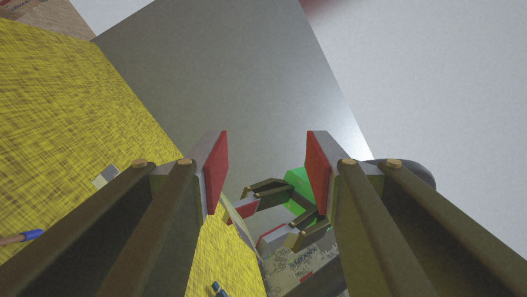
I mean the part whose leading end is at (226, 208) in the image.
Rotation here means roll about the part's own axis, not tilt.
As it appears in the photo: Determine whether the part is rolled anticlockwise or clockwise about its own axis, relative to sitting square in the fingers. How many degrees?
Clockwise, 18°
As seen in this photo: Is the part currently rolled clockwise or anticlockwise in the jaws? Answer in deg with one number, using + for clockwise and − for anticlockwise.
18
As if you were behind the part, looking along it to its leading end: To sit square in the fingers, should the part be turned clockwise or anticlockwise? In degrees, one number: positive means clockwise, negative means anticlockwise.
18
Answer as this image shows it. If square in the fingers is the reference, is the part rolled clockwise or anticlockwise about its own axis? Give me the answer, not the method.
Clockwise
